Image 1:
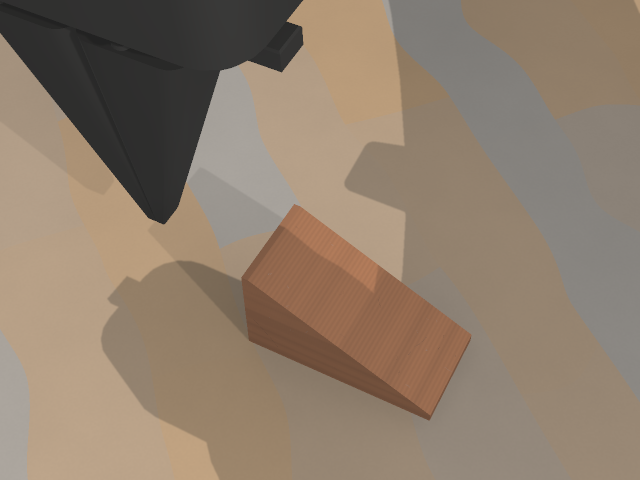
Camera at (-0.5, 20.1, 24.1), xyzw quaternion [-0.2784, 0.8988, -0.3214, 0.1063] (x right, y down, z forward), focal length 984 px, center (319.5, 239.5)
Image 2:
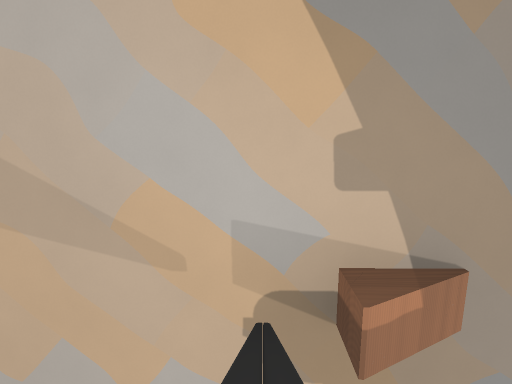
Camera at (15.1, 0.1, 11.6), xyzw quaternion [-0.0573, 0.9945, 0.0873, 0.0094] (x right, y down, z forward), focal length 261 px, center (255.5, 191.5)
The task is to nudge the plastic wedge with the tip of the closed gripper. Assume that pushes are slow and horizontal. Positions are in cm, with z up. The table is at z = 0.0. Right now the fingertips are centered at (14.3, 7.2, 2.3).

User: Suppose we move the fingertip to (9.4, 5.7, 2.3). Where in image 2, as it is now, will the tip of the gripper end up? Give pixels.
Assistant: (392, 311)

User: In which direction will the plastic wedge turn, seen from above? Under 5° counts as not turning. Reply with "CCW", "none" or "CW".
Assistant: CW
